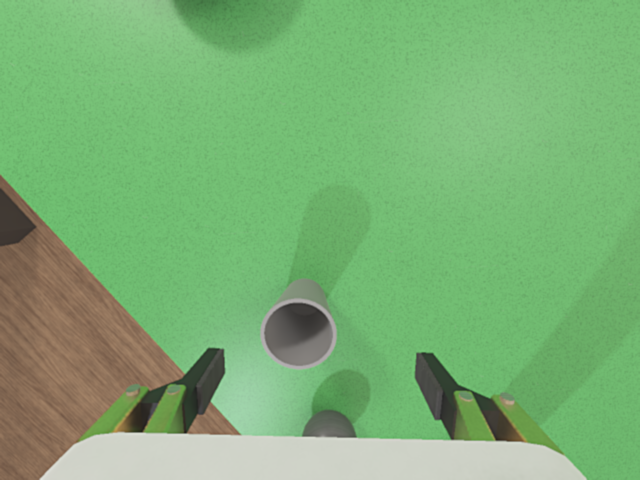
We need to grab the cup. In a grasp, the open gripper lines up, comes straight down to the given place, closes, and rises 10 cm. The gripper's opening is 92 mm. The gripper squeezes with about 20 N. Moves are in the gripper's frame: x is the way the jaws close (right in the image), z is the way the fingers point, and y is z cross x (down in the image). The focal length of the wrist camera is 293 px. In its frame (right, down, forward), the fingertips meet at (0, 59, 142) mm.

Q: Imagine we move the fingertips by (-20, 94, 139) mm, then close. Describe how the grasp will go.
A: The fingers miss it, and close on air.

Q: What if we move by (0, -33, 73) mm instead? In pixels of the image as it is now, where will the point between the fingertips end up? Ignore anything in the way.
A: (321, 258)

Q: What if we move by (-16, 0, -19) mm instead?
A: (281, 388)

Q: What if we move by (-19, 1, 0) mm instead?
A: (280, 363)

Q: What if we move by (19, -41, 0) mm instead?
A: (363, 282)

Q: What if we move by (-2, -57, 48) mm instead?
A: (318, 231)

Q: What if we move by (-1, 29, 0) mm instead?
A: (316, 414)
